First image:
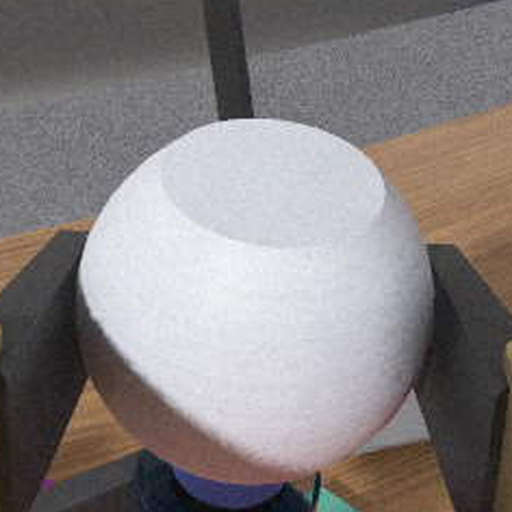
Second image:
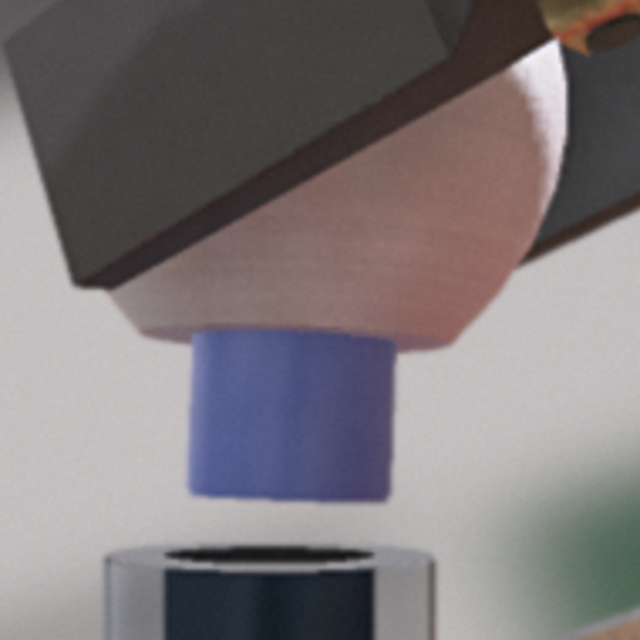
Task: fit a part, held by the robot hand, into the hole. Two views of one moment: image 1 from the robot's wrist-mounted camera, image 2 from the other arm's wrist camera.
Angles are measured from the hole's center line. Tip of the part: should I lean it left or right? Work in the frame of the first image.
Right.
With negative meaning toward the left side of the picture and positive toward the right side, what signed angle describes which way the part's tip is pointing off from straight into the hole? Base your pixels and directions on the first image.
-3.1°
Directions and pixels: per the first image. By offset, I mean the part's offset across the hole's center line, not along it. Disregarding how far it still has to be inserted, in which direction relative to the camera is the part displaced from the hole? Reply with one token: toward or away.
toward
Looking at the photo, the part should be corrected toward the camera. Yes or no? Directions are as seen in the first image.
No
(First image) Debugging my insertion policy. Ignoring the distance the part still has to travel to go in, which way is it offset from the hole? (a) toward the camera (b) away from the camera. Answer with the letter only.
a
